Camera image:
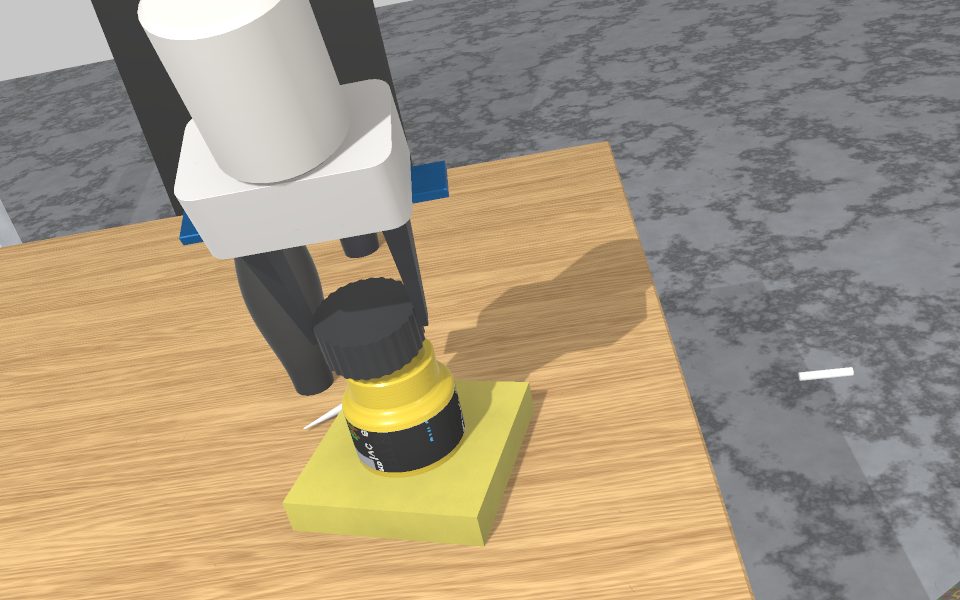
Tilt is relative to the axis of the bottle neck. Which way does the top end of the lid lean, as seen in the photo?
Left

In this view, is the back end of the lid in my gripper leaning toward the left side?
Yes

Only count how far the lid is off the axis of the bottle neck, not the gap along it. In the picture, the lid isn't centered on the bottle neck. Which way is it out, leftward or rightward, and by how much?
Leftward, 4.9 mm

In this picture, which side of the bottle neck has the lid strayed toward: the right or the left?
It has strayed toward the left.

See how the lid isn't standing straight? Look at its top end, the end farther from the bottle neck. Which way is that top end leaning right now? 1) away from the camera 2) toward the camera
2

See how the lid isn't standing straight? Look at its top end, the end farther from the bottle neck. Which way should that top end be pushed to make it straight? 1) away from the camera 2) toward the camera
1

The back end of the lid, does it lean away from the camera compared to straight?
No
